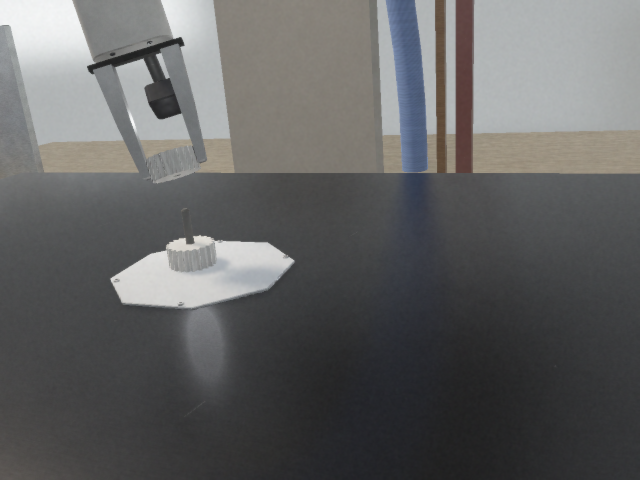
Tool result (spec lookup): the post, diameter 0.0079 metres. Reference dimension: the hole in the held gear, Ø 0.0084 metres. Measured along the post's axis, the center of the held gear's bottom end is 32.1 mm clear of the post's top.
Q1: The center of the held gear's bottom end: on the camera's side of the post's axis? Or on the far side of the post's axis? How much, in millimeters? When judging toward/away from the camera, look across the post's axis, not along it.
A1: Hard to tell from this view: probably between 15.0 mm to the camera's side and 2.0 mm to the far side. A closer look or another angle would help.
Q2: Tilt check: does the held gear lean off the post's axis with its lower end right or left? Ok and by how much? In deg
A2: right, 9.9°
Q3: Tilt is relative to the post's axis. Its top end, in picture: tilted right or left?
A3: left
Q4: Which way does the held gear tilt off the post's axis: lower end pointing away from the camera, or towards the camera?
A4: towards
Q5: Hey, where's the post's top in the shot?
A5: (185, 208)
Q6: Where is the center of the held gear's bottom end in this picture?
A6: (177, 175)
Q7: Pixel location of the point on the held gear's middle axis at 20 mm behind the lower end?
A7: (169, 154)
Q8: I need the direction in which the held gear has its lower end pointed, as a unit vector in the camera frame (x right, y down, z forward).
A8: [0.31, 0.95, 0.07]
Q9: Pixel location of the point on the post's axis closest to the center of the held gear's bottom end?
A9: (179, 175)
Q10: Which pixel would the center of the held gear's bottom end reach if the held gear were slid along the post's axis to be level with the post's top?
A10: (182, 209)
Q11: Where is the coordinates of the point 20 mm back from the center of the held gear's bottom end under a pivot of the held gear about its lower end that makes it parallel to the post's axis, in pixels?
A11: (173, 154)
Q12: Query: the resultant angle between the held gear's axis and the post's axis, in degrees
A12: 20.3°
